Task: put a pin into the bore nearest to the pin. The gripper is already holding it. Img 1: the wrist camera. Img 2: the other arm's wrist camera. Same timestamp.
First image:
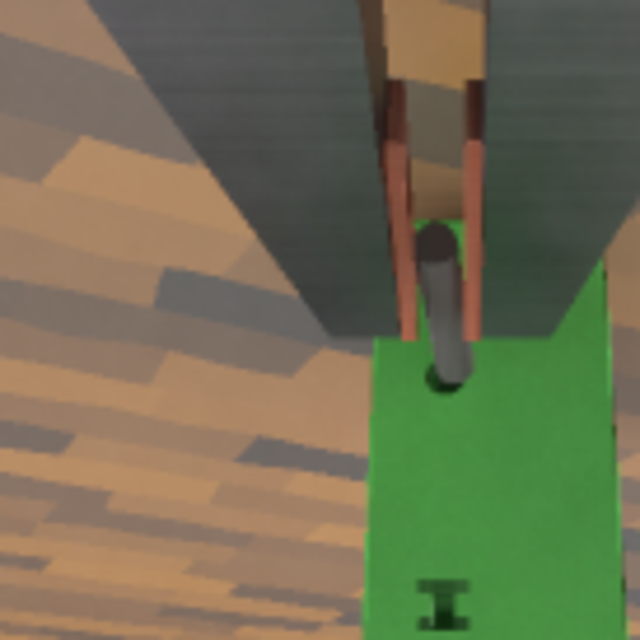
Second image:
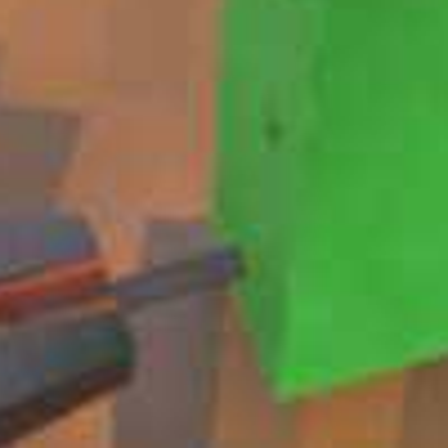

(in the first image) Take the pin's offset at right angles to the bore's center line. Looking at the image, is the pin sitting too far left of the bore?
No
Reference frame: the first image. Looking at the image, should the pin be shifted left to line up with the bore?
Yes
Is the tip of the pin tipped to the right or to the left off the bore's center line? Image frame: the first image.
Right
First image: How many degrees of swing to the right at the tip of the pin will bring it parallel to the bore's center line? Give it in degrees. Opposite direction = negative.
-3
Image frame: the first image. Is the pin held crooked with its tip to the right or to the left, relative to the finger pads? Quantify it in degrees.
3° right
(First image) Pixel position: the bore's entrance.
(445, 376)
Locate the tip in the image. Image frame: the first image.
(455, 366)
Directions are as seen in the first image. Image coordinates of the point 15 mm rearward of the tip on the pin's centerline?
(445, 308)
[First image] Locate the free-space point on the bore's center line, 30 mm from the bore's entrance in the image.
(441, 235)
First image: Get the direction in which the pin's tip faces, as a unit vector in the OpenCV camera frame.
[0.06, 0.43, 0.90]
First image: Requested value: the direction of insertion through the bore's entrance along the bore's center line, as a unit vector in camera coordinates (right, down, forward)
[0.00, 0.48, 0.88]
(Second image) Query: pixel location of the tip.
(239, 260)
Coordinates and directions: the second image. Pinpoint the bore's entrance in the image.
(262, 262)
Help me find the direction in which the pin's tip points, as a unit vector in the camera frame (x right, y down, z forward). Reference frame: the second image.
[0.93, -0.31, 0.20]
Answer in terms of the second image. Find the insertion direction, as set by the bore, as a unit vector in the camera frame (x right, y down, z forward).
[0.95, -0.28, 0.12]
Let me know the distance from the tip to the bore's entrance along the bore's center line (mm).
2.6
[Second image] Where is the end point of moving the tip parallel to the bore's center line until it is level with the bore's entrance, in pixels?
(259, 255)
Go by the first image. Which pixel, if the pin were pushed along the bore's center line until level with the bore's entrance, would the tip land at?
(455, 376)
